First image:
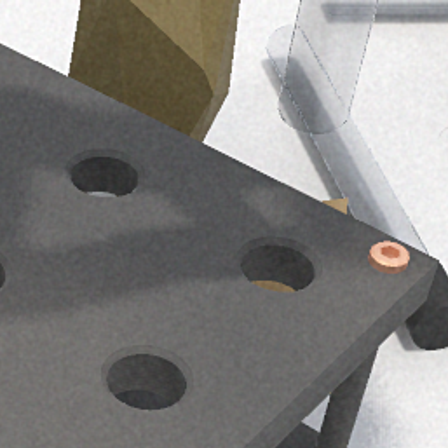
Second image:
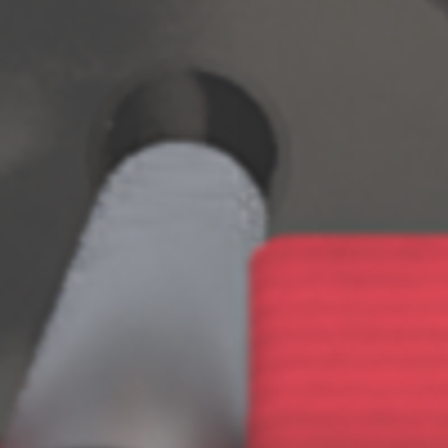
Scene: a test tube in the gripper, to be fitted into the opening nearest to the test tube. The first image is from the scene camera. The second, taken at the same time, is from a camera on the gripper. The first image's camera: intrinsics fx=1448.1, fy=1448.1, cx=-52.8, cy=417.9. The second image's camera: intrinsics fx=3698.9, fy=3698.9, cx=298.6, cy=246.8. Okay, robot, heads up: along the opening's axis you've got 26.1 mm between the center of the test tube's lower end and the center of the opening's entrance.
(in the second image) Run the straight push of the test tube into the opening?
Yes. It's lined up and straight, so slide it straight in.
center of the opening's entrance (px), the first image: (278, 263)
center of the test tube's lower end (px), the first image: (311, 115)
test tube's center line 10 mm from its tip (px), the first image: (327, 50)
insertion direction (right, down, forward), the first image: [-0.01, 0.69, 0.72]
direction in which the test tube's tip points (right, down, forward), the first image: [-0.02, 0.69, 0.72]
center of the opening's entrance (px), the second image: (189, 159)
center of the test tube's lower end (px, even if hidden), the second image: (180, 227)
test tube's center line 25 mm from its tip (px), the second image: (164, 303)
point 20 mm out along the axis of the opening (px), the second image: (178, 204)
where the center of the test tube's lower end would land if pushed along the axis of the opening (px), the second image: (194, 164)
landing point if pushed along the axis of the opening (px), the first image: (277, 265)
